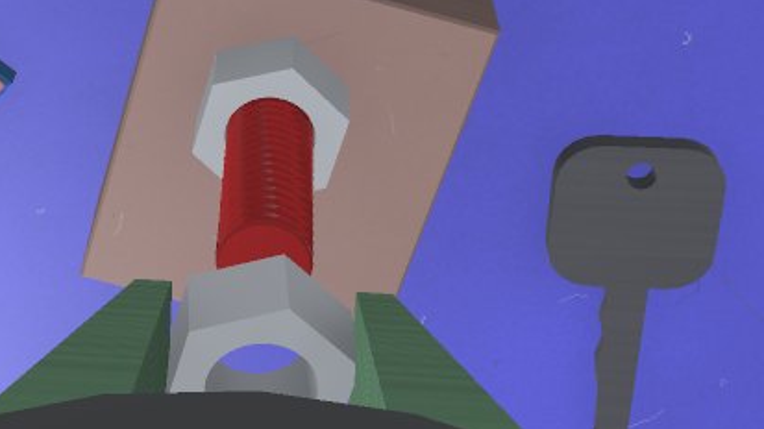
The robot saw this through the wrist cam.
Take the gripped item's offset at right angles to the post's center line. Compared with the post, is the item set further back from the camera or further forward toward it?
Further back
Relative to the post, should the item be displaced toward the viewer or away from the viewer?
Toward the viewer
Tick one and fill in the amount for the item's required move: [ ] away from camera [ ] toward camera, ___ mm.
Toward camera, 3.9 mm
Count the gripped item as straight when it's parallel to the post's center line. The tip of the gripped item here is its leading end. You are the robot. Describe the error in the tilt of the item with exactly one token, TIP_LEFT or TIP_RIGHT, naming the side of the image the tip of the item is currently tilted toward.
TIP_LEFT
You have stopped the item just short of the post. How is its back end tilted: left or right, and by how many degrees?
Right, 4°
